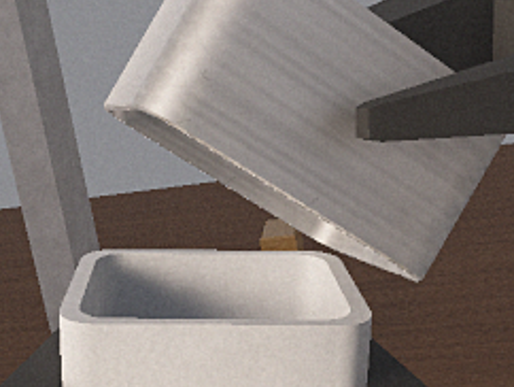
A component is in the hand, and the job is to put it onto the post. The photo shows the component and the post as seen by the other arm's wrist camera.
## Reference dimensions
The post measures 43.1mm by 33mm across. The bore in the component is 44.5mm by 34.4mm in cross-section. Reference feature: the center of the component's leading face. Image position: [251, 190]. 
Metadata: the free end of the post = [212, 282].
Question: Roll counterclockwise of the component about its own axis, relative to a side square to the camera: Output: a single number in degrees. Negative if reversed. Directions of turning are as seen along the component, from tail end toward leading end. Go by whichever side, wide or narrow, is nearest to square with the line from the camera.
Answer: 18
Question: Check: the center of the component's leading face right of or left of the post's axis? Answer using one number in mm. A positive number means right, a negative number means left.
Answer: 5.5
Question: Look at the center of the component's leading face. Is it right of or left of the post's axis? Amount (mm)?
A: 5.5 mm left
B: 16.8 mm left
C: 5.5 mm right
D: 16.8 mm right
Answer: C
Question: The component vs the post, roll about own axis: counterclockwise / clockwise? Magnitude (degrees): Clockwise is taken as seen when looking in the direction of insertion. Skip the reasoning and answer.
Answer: counterclockwise, 12°
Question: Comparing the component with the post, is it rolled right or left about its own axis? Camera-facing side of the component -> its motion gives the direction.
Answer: right
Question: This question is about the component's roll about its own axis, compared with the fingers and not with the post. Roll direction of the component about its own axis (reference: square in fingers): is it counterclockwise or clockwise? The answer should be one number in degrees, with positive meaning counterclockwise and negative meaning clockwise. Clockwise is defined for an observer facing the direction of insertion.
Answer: -19
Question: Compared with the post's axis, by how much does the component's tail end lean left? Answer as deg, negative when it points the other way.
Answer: -29
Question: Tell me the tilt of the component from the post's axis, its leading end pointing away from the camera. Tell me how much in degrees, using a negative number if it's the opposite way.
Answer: -18
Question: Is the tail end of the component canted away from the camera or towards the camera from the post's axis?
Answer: away
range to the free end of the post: 12.2 cm
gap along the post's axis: 14.6 mm
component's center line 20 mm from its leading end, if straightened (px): [255, 50]
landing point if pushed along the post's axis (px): [248, 284]
